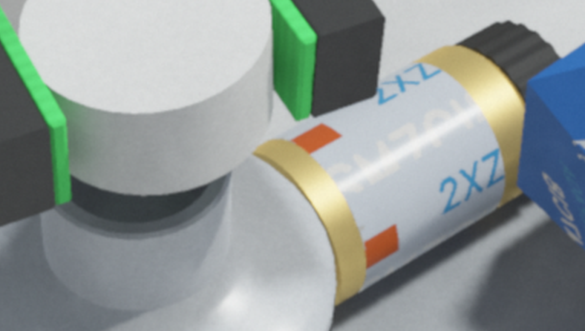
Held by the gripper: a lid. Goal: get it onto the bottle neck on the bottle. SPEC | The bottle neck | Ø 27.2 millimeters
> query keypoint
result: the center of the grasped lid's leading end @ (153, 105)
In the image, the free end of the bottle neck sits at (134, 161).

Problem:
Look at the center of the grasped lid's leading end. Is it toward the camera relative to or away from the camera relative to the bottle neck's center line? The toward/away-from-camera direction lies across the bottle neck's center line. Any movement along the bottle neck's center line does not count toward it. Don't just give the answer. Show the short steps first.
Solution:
Leading end at (153, 105), bottle neck at (134, 161)
Gap along the axis ≈ 16.8 mm
Pushed straight on, it lands at (155, 190)
Its miss has a component of 28.9 px toward the camera
Scale that way ≈ 5.44 px/mm
Offset = 28.9 / 5.44 = 5.3 mm
Answer: toward

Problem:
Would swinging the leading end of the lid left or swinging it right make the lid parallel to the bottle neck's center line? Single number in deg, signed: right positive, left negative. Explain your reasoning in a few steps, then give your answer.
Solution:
Leading end at (153, 105)
10 mm back along its center line: (148, 50)
If it were straight, that would be at (152, 50)
The difference has a component of 4.7 px left
At about 7.96 px/mm, that's 4.7 / 7.96 = 0.6 mm
Its tail end leans asin(0.6 / 10) = 3° that way, so its leading end points right
Answer: -3
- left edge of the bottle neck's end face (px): (40, 163)
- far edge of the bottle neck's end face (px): (133, 94)
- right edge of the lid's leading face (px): (273, 97)
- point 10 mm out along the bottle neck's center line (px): (133, 112)
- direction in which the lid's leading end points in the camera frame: [0.03, 0.66, 0.75]
